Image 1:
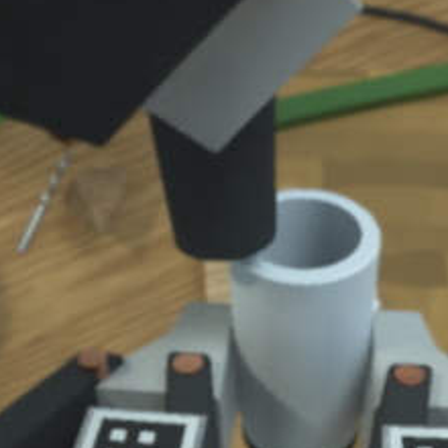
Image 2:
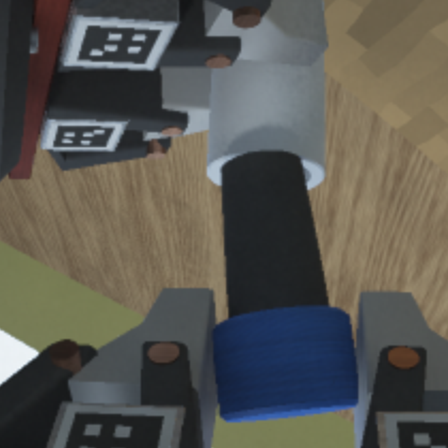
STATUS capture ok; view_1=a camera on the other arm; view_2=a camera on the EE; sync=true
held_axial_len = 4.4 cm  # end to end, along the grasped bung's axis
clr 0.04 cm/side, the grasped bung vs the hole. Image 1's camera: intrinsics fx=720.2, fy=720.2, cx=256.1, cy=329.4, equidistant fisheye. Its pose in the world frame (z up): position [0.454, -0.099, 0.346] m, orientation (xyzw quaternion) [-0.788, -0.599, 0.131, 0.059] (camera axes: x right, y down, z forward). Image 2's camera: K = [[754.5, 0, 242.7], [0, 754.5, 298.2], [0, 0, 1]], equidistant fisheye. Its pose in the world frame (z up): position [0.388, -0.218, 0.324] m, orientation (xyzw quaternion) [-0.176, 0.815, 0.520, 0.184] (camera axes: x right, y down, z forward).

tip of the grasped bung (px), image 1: (225, 234)
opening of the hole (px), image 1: (303, 231)
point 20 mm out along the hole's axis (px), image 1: (304, 114)
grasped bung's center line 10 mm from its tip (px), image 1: (218, 171)
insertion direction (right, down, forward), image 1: [0.03, 0.70, 0.71]
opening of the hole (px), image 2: (265, 176)
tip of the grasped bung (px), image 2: (261, 166)
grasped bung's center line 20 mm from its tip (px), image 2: (274, 274)
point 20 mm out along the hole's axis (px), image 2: (263, 275)
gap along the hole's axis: 2.9 mm
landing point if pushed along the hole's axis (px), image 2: (261, 151)
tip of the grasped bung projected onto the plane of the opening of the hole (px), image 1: (226, 250)

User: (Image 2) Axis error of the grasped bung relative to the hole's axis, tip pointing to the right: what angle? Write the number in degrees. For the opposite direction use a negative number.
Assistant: -8

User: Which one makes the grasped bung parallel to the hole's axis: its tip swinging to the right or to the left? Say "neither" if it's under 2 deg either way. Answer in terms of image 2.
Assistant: right

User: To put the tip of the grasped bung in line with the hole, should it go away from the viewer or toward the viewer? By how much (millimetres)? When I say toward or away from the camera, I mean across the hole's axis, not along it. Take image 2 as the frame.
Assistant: 12.1 mm away

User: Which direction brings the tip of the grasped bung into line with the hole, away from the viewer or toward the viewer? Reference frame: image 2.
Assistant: away

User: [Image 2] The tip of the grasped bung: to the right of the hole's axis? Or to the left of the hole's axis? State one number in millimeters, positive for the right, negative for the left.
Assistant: -0.9

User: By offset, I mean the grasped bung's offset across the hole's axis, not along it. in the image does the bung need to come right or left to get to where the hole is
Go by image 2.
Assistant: right

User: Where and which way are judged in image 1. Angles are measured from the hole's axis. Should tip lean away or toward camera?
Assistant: away

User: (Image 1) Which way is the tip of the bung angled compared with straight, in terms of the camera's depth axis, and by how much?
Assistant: Toward the camera, 8°
